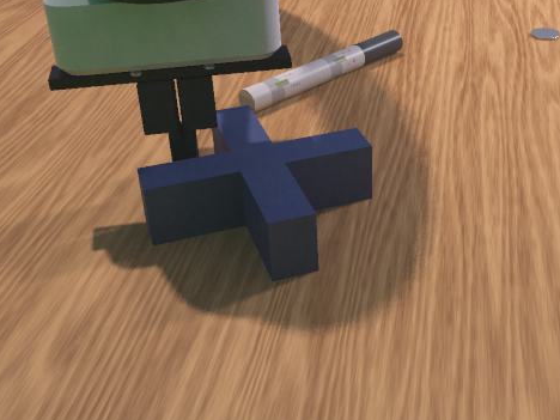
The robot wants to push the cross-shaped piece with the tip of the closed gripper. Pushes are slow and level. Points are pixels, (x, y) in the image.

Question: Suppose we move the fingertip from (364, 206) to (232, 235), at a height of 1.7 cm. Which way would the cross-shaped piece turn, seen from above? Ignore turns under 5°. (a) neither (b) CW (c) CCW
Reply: b
